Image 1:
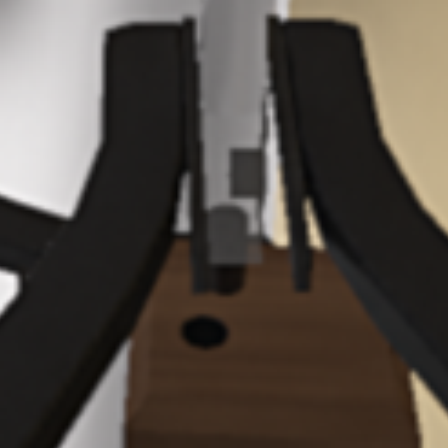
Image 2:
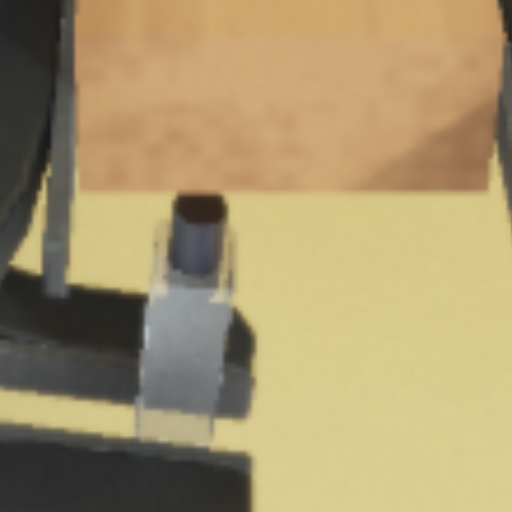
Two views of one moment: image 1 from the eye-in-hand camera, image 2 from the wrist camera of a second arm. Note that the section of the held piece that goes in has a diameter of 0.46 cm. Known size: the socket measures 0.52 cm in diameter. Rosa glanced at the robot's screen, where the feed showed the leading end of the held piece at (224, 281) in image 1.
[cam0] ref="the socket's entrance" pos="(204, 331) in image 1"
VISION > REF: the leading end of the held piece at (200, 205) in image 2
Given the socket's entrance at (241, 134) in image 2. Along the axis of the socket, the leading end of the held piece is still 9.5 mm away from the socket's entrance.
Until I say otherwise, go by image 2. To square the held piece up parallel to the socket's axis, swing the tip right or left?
left
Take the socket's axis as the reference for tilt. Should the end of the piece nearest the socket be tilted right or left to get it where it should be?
left
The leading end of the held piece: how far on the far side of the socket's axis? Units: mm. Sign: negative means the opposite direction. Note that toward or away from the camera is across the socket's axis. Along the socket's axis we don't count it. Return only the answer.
2
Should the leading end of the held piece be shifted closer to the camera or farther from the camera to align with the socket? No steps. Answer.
closer
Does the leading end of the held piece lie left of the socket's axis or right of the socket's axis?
left
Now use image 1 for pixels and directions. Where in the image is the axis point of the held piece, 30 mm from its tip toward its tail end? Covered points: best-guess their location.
(235, 48)
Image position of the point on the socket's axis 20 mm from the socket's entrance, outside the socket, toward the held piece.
(211, 179)
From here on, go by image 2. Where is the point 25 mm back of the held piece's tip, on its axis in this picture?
(175, 414)
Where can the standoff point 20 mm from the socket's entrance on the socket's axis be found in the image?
(238, 314)
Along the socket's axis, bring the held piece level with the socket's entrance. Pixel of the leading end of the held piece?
(201, 118)
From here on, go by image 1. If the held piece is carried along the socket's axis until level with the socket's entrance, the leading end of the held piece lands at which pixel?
(221, 352)
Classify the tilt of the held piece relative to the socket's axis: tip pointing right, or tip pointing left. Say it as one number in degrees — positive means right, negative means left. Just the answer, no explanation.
0
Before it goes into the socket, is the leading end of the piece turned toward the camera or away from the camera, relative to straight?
away
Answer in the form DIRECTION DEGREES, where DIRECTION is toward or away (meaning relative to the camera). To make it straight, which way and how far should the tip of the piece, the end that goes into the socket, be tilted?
toward 5
